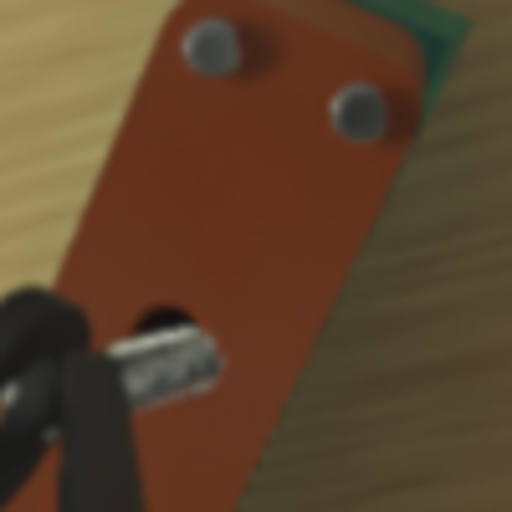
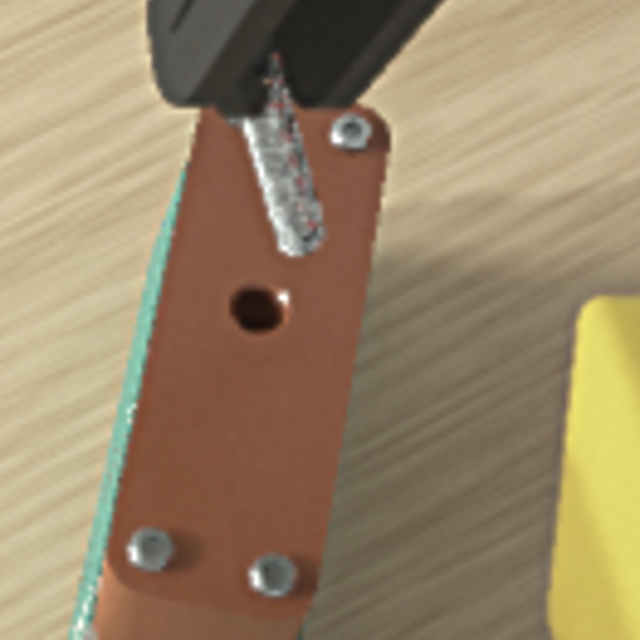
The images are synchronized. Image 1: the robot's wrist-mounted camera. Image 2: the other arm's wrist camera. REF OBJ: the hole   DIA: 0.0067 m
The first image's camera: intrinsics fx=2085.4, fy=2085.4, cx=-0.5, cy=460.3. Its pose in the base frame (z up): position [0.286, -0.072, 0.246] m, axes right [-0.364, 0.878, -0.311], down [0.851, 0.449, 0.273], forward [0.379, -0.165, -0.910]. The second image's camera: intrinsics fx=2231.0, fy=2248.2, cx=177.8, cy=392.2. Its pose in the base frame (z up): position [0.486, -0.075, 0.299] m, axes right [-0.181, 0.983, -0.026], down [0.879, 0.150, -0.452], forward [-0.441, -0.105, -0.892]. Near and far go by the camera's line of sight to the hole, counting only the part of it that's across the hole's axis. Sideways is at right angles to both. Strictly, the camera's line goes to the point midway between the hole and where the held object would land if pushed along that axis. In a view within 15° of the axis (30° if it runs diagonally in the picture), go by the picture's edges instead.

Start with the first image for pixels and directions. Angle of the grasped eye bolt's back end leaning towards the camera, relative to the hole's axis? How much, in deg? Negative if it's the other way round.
3
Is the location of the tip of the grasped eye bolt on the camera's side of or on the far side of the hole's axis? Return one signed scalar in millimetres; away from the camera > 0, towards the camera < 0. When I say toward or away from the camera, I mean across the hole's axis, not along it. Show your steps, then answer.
The first image: leading end at [194, 360], hole at [168, 340]
The second image: leading end at [301, 237], hole at [259, 308]
Let g be the gap along the axis, d the offset away from the first image's camera, and s the offset to the right in the first image
s ≈ 3.0 mm
In the first image it looks 0.8 mm out along the axis: 0.3 g + 0.95 d - 0.02 s = 0.8
In the second image it looks 9.7 mm out along the axis: 0.48 g - 0.87 d + 0.08 s = 9.7
Solving: g = 13.6 mm, d = -3.4 mm
Answer: -3.4
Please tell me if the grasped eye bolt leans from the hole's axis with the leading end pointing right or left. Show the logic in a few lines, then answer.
Leading end at [194, 360]
30 mm back along its center line: [53, 397]
If it were straight, that would be at [151, 467]
The difference has a component of 117.1 px left
At about 12.61 px/mm, that's 117.1 / 12.61 = 9.3 mm
Its back end leans asin(9.3 / 30) = 18° that way, so its leading end points right
Answer: right
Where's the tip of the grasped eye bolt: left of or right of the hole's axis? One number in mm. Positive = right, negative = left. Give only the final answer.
3.0
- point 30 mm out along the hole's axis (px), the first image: [125, 435]
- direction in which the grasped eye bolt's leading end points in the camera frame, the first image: [0.45, -0.14, 0.88]
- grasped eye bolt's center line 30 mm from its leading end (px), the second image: [259, 82]
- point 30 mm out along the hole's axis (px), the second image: [293, 187]
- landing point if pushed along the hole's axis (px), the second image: [286, 289]
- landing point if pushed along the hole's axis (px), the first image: [209, 321]
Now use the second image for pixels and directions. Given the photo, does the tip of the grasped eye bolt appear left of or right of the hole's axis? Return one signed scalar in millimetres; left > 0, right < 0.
-2.6
